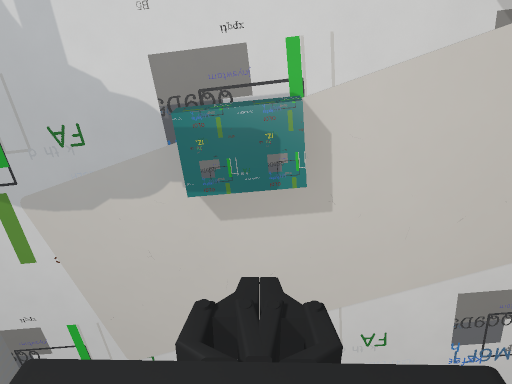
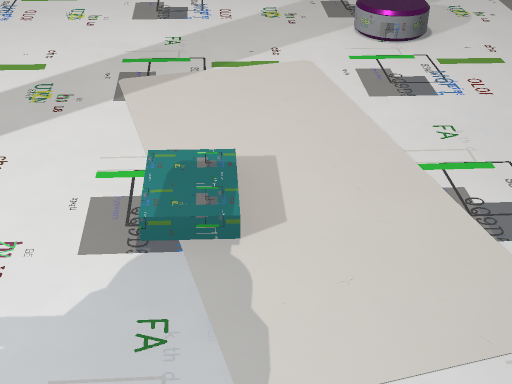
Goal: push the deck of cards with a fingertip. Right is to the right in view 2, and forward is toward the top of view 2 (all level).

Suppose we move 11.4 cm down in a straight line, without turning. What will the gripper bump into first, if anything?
Nothing
